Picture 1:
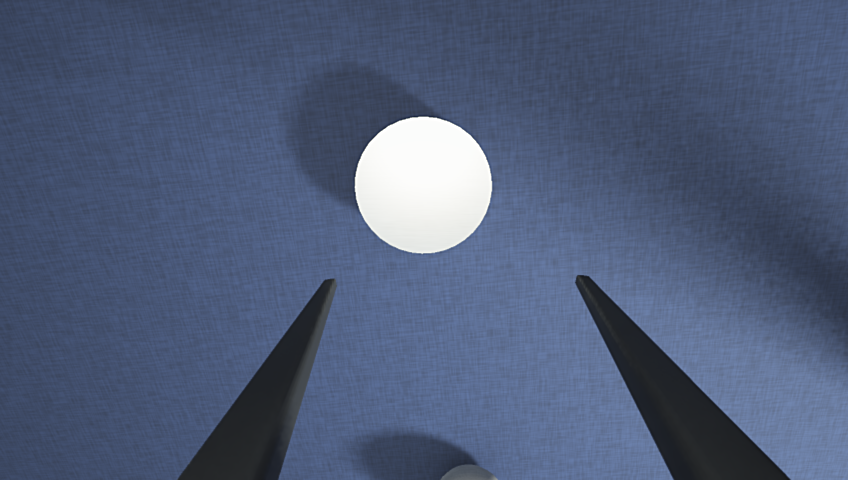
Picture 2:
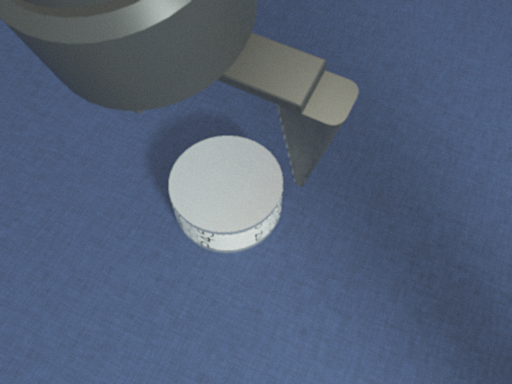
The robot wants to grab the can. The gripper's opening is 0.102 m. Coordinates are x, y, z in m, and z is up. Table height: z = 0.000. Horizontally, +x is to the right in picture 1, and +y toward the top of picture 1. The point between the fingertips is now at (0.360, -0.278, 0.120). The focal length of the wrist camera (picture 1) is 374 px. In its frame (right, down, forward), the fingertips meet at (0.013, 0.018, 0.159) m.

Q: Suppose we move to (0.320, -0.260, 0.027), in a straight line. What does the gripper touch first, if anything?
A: The can
